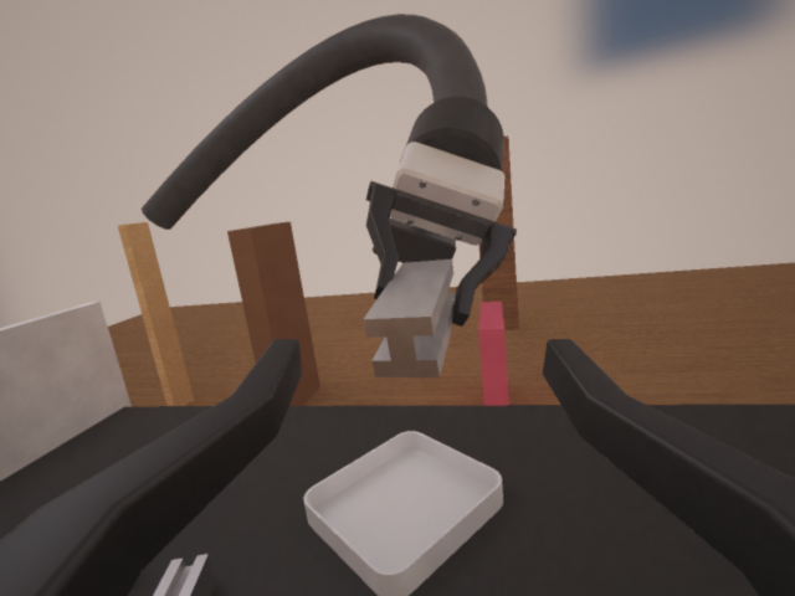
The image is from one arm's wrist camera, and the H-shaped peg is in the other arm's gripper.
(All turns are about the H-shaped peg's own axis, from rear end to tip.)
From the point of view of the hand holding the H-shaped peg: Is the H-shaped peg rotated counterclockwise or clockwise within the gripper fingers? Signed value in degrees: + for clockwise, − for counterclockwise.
27

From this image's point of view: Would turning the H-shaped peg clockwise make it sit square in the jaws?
yes

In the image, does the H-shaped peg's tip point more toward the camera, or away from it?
toward

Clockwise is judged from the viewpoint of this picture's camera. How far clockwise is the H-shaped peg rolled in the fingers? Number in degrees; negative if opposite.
-27
